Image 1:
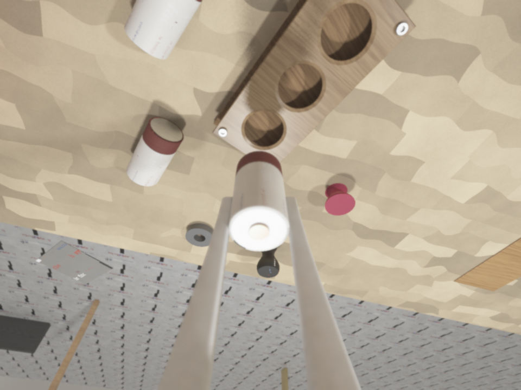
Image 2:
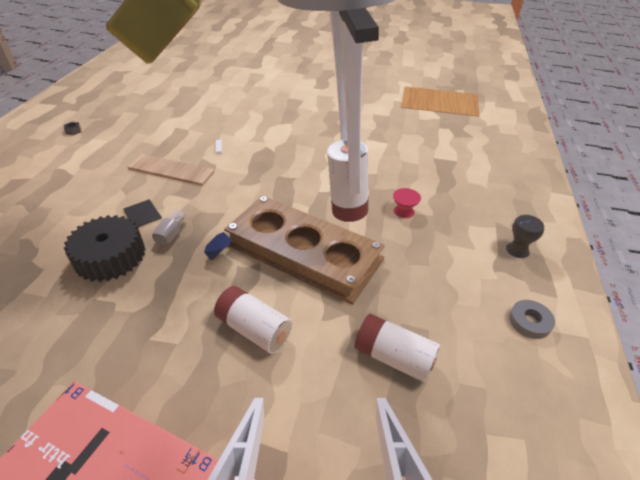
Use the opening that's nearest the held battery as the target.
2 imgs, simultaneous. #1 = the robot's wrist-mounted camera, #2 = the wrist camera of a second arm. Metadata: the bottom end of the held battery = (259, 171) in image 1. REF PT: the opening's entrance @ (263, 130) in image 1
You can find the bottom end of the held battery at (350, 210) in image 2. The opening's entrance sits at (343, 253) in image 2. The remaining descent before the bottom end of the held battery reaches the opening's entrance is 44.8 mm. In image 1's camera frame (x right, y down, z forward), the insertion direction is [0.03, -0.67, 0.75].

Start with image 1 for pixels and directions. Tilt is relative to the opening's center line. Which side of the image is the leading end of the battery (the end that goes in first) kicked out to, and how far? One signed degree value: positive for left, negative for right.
2°
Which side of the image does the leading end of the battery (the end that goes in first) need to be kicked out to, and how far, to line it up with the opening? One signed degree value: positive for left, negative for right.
-2°
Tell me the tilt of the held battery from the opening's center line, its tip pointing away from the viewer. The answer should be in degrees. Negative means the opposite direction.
5
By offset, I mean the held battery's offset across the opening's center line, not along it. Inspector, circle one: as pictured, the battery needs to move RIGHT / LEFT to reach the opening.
Right
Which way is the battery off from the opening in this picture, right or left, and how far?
Left, 2 mm
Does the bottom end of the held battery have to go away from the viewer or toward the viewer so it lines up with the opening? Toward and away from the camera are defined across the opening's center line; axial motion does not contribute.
toward
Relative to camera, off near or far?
Far
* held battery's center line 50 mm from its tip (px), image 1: (259, 230)
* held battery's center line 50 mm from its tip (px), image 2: (347, 149)
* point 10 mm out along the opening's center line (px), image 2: (343, 244)
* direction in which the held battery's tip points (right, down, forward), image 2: [0.08, 0.73, 0.67]
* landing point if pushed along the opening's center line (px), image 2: (346, 254)
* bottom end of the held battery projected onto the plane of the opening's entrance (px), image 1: (261, 133)
